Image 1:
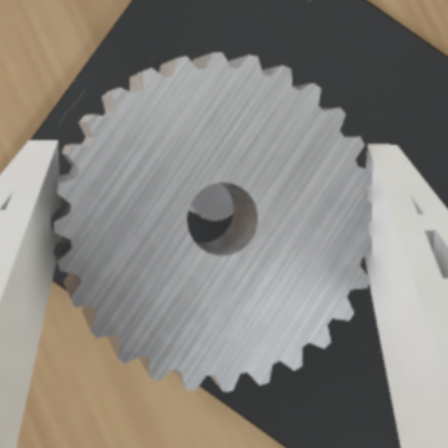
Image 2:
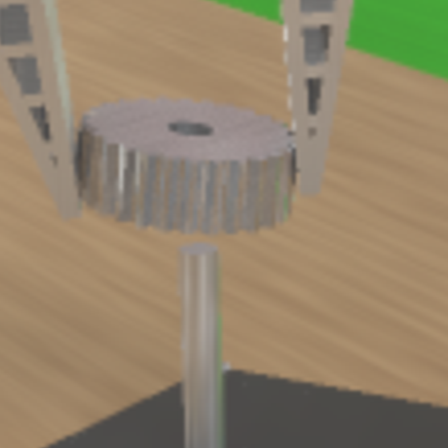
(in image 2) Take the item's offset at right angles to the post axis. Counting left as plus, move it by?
-3 mm

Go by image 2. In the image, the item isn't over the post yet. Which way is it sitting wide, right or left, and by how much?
Left, 3 mm

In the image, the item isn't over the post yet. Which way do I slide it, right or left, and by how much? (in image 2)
Right, 3 mm

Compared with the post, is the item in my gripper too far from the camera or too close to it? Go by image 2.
It's too close to the camera.

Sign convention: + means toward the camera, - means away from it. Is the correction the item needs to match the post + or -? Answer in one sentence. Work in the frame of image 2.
The correction is -.

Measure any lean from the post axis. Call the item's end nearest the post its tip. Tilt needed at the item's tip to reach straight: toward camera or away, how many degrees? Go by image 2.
Toward, 3°

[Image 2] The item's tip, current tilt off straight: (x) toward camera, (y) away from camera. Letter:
y

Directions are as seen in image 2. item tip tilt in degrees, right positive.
-8

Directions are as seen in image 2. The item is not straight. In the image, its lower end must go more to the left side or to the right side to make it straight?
right

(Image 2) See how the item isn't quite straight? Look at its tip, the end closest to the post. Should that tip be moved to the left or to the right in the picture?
Right
